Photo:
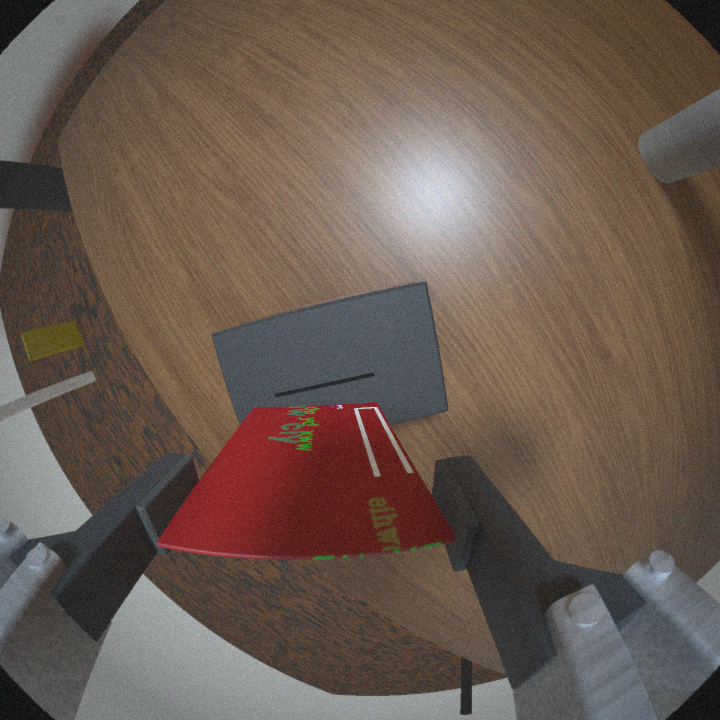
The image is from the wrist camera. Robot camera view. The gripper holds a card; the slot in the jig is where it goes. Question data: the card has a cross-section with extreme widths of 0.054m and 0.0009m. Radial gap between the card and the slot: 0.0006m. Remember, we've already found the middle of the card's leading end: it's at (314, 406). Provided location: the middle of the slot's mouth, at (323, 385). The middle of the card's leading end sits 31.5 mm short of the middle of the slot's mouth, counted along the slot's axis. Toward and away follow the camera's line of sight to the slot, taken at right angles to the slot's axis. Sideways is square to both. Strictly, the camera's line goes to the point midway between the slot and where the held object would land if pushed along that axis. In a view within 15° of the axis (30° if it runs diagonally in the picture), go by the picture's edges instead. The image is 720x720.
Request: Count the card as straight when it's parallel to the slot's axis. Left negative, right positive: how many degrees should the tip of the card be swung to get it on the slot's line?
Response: 4°

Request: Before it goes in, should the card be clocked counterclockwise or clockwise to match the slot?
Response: counterclockwise

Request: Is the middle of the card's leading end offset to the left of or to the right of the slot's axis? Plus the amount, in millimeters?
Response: left, 0.3 mm

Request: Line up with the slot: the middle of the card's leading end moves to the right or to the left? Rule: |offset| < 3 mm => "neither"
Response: neither

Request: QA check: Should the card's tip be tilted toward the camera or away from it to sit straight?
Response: The tip should be tilted 5° toward the camera.

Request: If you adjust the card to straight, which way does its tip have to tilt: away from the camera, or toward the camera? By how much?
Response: Toward the camera, 5 degrees

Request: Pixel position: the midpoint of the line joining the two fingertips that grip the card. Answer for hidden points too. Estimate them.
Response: (308, 486)

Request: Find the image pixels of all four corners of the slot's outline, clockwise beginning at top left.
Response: (275, 394), (373, 372), (373, 376), (276, 397)

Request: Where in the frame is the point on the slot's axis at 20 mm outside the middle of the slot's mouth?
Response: (318, 397)

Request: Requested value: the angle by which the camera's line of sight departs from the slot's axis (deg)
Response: 18°

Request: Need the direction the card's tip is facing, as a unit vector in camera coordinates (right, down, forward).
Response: [-0.11, -0.15, 0.98]

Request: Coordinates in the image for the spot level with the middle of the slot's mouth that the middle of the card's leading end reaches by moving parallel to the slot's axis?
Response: (322, 385)

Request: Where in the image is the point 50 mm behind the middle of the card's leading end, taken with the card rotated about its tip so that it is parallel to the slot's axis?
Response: (291, 469)
